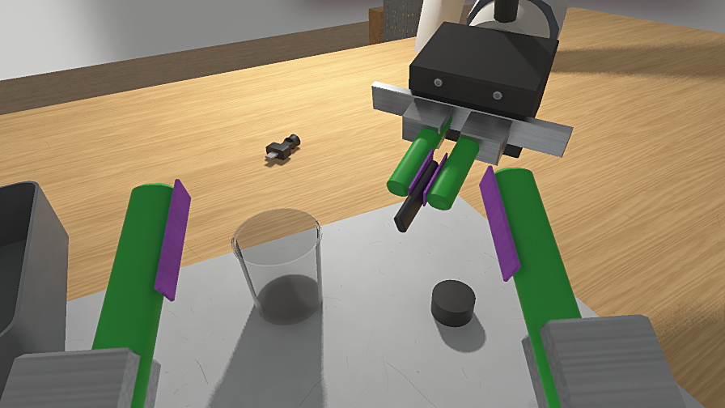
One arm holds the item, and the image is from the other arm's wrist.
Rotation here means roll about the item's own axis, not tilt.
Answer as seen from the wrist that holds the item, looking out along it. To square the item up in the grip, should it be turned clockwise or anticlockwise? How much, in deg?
Anticlockwise, 17°
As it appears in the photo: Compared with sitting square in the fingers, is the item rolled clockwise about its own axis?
No
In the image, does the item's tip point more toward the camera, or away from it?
Toward
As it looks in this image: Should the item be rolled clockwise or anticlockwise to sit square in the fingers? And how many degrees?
Clockwise, 17°
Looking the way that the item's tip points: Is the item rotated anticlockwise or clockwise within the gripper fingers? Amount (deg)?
Clockwise, 17°
